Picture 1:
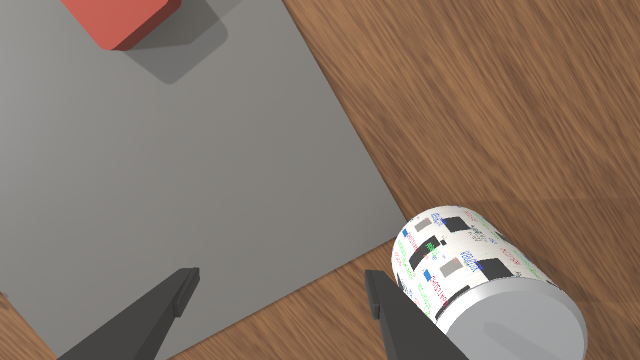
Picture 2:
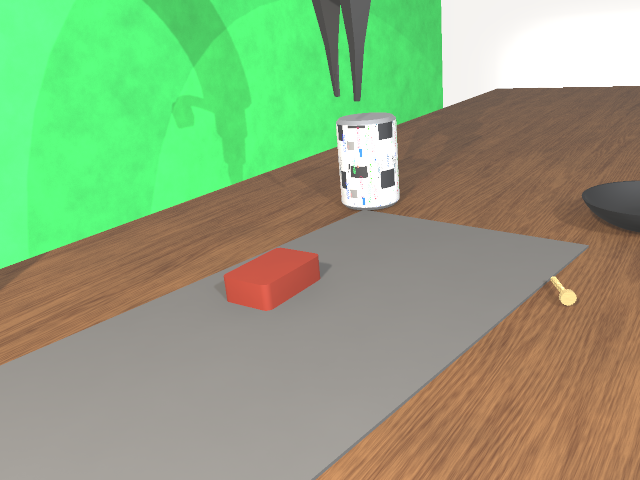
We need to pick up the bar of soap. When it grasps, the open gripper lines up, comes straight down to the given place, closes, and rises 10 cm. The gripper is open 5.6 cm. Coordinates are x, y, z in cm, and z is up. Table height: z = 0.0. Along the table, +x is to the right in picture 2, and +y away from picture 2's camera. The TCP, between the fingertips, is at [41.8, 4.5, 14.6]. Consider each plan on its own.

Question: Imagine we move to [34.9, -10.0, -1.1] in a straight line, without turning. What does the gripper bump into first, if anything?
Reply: The bar of soap

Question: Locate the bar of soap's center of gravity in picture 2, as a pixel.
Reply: [273, 277]

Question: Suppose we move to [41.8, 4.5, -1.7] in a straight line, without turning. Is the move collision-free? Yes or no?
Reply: No
